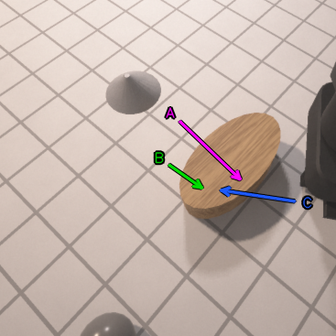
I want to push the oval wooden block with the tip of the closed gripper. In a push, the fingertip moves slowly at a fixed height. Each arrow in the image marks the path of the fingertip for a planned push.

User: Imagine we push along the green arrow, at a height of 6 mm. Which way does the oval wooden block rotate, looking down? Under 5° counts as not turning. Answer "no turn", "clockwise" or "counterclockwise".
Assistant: counterclockwise
